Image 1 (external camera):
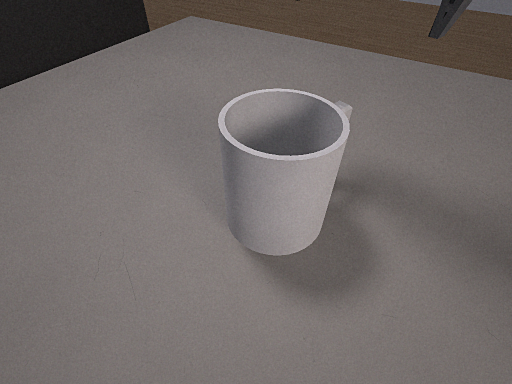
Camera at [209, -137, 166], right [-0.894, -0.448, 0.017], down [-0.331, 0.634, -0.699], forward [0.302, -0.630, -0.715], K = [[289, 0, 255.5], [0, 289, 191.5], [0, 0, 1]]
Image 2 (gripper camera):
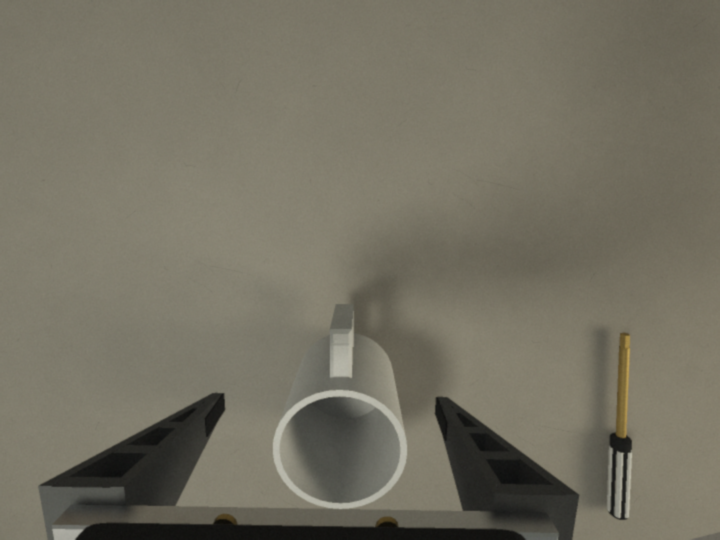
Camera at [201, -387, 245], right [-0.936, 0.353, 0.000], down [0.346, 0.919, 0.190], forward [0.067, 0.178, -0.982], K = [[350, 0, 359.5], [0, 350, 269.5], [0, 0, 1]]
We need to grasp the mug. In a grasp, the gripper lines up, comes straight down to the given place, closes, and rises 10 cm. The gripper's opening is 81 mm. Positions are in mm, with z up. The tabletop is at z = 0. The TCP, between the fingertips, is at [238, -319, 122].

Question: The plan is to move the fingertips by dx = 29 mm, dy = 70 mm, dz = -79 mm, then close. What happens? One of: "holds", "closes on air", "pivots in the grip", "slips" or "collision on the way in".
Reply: holds

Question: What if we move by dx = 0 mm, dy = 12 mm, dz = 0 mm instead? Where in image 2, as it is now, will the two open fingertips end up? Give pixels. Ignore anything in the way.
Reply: [238, 428] and [444, 431]

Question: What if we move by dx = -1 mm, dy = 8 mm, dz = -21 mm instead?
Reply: [251, 389] and [431, 392]

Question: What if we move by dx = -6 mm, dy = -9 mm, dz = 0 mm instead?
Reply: [228, 376] and [442, 380]

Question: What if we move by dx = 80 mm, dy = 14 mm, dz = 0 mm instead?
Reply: [60, 494] and [259, 497]

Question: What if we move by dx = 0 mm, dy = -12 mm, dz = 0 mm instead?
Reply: [212, 375] and [425, 379]

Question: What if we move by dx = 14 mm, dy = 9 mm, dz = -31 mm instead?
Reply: [231, 389] and [399, 392]

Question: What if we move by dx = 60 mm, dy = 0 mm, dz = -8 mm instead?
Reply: [103, 436] and [296, 439]
